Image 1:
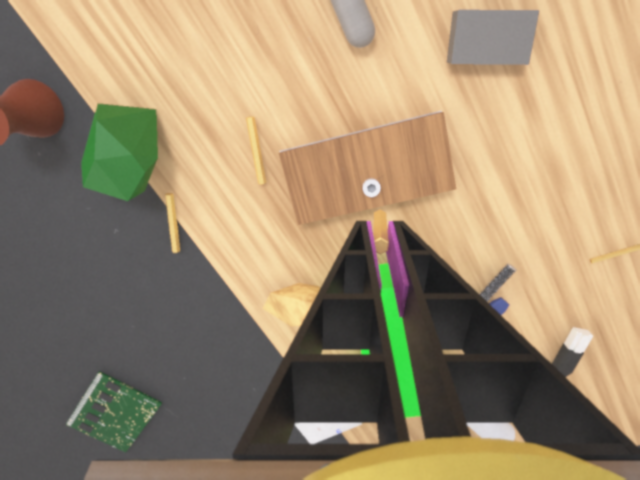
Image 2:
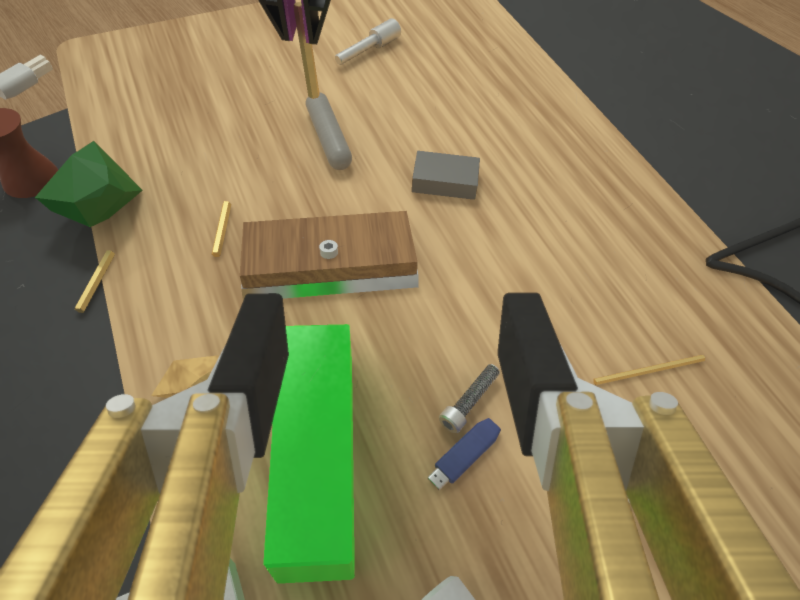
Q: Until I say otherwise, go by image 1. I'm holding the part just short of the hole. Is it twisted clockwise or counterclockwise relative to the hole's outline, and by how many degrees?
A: Clockwise, 14 degrees.

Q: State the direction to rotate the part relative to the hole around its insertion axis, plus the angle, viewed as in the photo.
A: counterclockwise, 14°

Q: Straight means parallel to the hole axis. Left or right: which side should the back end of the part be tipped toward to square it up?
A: Right

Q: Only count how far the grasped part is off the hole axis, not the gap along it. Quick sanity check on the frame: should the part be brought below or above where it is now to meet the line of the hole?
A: Below

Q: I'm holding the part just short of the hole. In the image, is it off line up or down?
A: up

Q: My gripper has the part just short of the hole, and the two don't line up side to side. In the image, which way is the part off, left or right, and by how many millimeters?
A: Left, 1 mm
